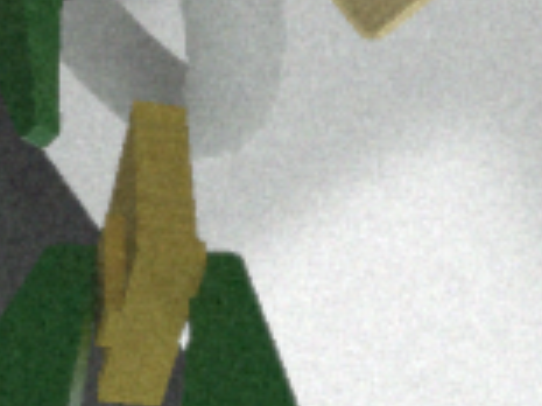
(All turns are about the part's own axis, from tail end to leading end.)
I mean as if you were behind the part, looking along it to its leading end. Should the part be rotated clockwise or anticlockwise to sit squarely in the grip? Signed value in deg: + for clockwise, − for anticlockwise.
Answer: -12

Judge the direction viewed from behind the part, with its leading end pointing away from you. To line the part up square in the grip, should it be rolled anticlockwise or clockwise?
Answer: Anticlockwise
